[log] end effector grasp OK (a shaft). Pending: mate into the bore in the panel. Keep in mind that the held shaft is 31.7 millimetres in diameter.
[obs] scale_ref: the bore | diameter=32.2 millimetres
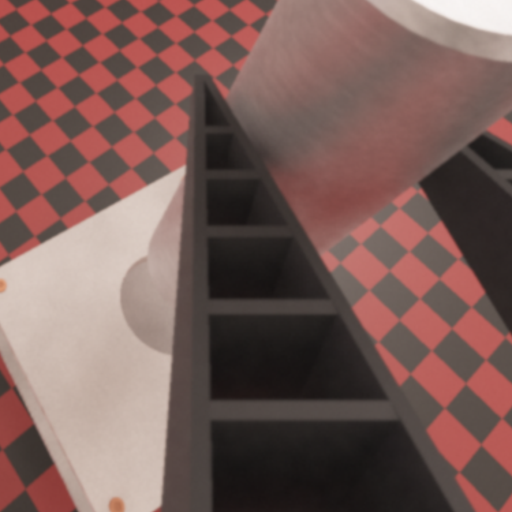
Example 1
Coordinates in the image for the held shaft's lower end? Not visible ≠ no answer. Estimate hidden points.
[202, 265]
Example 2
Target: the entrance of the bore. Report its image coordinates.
[169, 301]
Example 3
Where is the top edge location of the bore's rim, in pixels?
[162, 252]
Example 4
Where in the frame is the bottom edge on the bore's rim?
[177, 355]
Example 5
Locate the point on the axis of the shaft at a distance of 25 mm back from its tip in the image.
[227, 236]
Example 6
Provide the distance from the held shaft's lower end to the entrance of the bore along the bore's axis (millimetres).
31.7 mm
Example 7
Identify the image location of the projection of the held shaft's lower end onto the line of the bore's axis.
[192, 268]
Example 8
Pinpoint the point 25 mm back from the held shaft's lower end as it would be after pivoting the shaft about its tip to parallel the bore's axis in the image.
[226, 231]
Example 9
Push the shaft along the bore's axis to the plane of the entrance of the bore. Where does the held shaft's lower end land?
[178, 299]
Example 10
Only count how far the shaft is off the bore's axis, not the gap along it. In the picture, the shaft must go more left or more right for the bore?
More left
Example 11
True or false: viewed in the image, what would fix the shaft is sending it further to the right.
False
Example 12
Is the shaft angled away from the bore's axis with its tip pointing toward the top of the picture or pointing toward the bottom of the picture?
Up
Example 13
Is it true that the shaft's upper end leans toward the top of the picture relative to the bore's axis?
No
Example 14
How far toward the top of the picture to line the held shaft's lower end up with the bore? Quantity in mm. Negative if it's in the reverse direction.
-0.7
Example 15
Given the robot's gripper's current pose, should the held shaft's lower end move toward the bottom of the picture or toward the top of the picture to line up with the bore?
Down
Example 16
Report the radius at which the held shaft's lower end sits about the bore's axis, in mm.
3.1 mm
